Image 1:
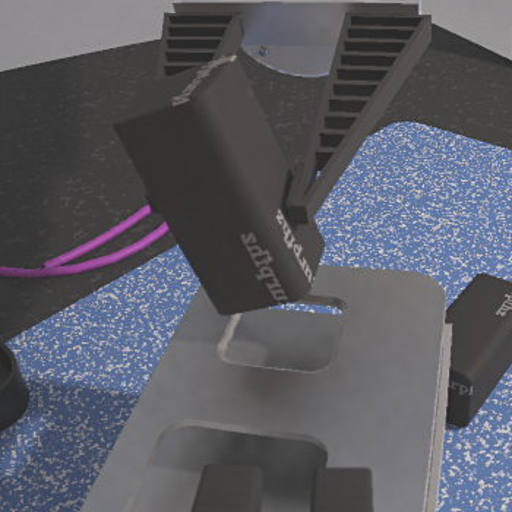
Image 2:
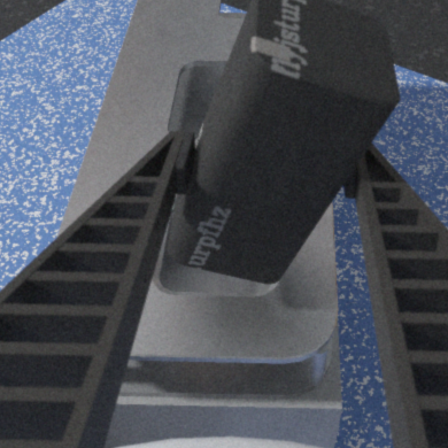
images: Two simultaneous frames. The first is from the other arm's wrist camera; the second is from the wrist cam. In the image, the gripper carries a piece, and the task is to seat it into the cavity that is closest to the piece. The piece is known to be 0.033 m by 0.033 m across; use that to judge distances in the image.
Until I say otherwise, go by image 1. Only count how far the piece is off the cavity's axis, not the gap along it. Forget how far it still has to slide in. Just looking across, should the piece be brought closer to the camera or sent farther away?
closer
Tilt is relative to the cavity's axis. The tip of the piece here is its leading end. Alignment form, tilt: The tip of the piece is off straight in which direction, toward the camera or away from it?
The tip is off straight by 5° toward the camera.
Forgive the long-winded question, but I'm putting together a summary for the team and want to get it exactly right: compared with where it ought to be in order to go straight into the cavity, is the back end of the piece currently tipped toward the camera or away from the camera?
Away
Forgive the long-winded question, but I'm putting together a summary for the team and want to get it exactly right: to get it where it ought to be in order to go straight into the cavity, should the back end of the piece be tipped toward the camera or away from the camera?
Toward
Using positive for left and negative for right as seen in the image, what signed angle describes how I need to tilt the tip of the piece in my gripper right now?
20°
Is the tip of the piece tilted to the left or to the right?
The tip is tilted to the right.
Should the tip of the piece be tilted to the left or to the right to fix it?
The tip should be tilted to the left.
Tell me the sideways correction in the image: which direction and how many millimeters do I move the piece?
Right, 2 mm
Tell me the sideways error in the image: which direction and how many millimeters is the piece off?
Left, 2 mm
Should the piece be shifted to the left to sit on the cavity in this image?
No
